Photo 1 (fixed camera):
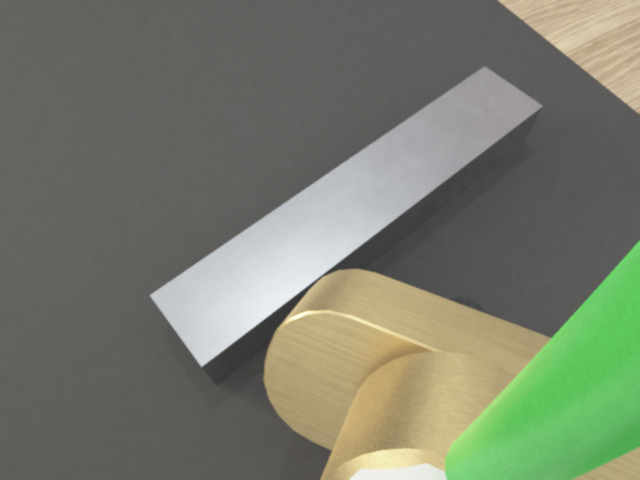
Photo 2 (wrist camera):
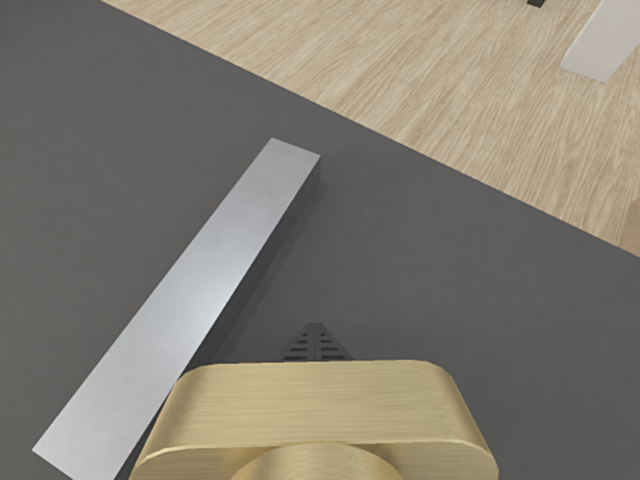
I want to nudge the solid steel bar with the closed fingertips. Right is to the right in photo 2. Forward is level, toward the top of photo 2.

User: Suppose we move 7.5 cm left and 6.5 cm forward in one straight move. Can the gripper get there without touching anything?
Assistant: No.
